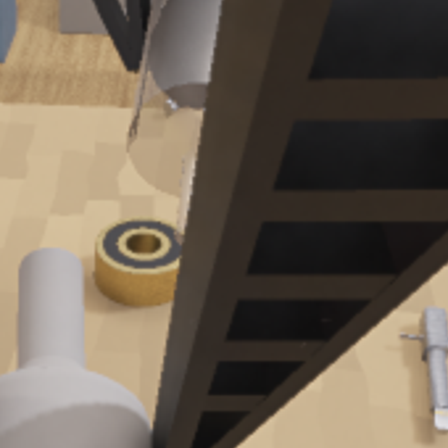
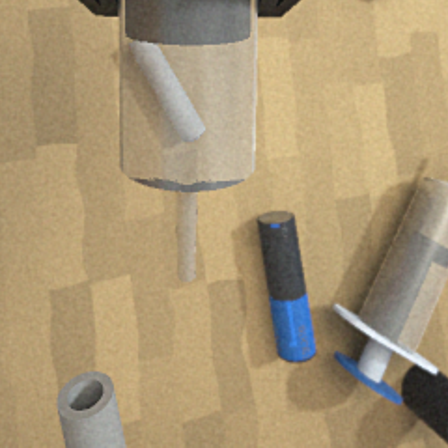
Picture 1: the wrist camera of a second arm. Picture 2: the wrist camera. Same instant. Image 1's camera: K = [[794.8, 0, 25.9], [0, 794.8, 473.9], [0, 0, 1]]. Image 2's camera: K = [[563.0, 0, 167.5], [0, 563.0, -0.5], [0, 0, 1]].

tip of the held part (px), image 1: [185, 238]
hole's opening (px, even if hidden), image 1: [50, 270]
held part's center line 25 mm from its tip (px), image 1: [199, 121]
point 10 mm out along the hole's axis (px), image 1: [50, 217]
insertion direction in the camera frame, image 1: [-0.01, 0.88, -0.48]
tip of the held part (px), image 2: [186, 276]
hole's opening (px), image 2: [85, 394]
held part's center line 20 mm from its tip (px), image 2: [186, 159]
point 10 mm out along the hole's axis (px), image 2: [72, 334]
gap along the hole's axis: 9.7 mm
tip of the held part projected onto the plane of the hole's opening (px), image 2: [195, 329]
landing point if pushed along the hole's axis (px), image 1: [190, 289]
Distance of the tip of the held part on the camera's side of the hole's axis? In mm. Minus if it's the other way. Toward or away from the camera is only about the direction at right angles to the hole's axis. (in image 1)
-6.3
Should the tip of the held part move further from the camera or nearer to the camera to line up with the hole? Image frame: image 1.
nearer
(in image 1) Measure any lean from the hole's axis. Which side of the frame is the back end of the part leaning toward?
Right
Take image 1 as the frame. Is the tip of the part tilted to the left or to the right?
The tip is tilted to the left.
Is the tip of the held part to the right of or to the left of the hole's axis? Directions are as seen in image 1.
right
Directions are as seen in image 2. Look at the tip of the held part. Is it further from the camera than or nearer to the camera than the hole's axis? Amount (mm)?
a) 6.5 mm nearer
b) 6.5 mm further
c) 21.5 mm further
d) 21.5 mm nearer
b
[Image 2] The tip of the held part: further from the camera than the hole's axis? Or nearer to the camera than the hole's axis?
further
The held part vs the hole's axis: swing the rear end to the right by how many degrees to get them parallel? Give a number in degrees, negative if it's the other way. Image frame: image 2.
-9.9
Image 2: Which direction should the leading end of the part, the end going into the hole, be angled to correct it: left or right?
right
